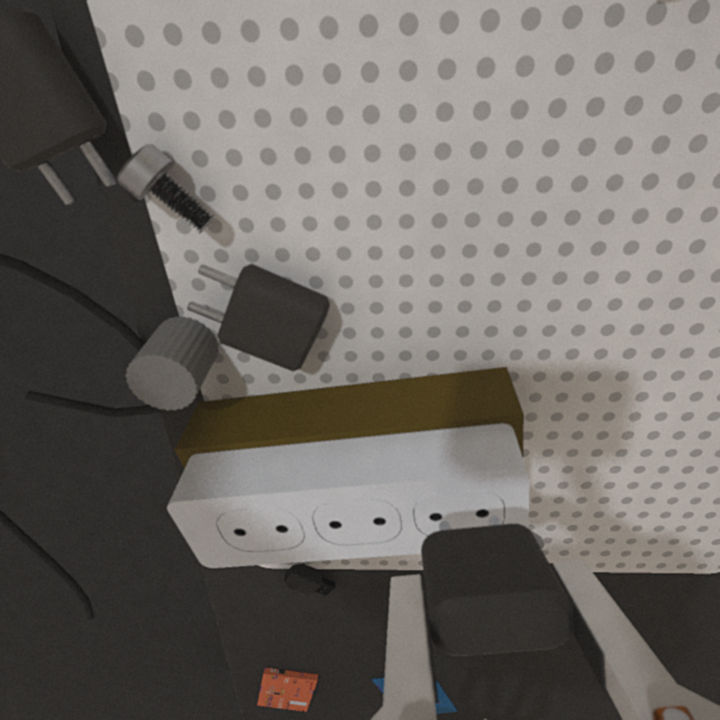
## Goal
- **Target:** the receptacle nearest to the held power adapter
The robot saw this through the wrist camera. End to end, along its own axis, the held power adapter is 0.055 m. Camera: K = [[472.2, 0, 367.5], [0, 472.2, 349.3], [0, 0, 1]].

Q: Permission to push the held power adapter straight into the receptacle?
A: No. Swing the held power adapter's rear end 4.3 degrees left and 24.0 degrees farther from the camera, pivoting on its tip. Shift the held power adapter 3 mm left and 9 mm farther from the camera. Then guide it straight in.
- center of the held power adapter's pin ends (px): (469, 523)
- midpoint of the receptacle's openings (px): (458, 515)
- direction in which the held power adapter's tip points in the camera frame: [0.04, -0.16, 0.99]
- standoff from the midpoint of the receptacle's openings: 11 mm
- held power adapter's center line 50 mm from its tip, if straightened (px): (493, 669)
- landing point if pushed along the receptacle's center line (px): (465, 499)
